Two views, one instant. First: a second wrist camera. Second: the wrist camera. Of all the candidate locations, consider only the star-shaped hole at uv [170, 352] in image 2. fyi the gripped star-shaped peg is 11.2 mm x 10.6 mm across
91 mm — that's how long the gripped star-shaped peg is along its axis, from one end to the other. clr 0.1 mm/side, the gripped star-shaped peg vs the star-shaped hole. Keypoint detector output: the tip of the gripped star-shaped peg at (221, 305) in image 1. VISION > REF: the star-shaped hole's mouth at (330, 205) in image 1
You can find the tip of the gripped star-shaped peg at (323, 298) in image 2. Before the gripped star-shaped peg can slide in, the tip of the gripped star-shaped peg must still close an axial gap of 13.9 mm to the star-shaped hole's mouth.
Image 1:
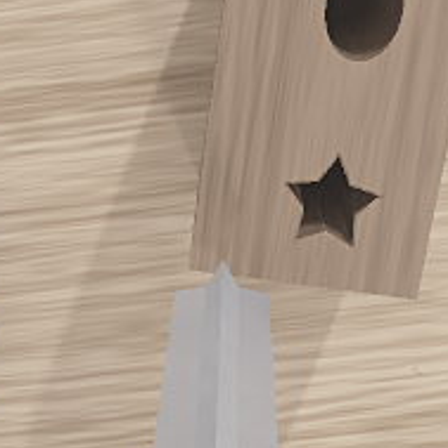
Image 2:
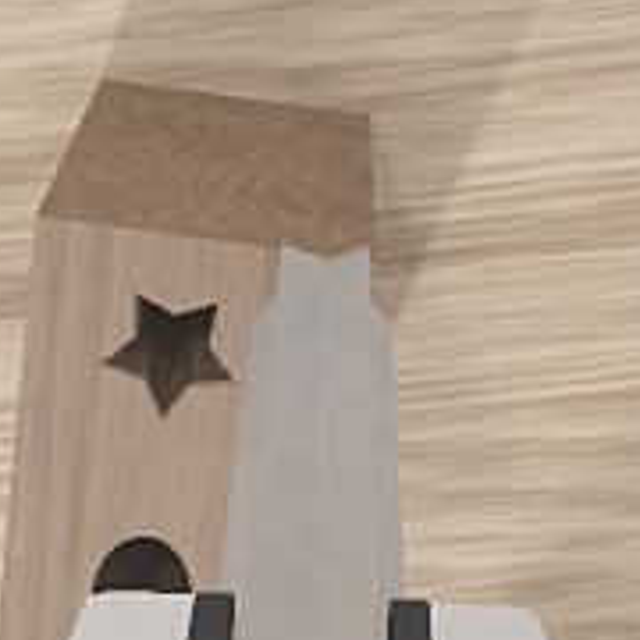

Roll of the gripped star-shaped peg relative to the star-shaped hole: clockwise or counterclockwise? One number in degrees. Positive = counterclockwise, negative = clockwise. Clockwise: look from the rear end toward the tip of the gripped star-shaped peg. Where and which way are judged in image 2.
6
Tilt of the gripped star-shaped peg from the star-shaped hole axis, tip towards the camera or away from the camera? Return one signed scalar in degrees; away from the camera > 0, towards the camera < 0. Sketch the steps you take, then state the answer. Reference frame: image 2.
Tip at (323, 298)
50 mm back along its center line: (314, 534)
If it were straight, that would be at (314, 534)
The difference has a component of 0.0 px away from the camera
At about 15.07 px/mm, that's 0.0 / 15.07 = 0.0 mm
Its rear end leans asin(0.0 / 50) = 0° that way
Final answer: 0
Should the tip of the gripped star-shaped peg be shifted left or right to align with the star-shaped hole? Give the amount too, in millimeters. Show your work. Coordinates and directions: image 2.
Tip at (323, 298), star-shaped hole at (170, 352)
Gap along the axis ≈ 13.9 mm
Pushed straight in, it lands at (325, 252)
Its miss has a component of 138.9 px right
Scale that way ≈ 11.46 px/mm
Offset = 138.9 / 11.46 = 12.1 mm
Final answer: left, 12.1 mm
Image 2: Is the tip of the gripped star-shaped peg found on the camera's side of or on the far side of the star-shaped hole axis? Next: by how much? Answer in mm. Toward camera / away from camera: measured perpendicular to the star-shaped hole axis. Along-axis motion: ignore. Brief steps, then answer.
Image 2: tip at (323, 298), star-shaped hole at (170, 352)
Image 1: tip at (221, 305), star-shaped hole at (330, 205)
Let g be the gap along the axis, d the offset away from image 2's camera, and s the offset to the right in image 2
s ≈ 12.1 mm
In image 2 it looks -7.0 mm out along the axis: 0.32 g + 0.94 d - 0.09 s = -7.0
In image 1 it looks 8.1 mm out along the axis: 0.22 g - 0.89 d - 0.39 s = 8.1
Solving: g = 13.8 mm, d = -11.0 mm
Final answer: camera's side, 11.0 mm
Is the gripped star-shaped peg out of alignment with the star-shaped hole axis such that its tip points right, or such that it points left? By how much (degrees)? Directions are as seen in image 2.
0 degrees
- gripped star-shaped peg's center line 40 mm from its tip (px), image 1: (216, 418)
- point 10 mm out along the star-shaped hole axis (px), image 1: (335, 223)
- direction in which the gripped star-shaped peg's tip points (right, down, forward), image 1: [0.06, -0.41, 0.91]
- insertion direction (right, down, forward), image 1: [0.06, -0.41, 0.91]
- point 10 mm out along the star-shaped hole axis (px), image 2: (162, 389)
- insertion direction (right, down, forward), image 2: [0.06, -0.41, 0.91]
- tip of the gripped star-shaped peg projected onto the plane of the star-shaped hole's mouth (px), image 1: (222, 276)
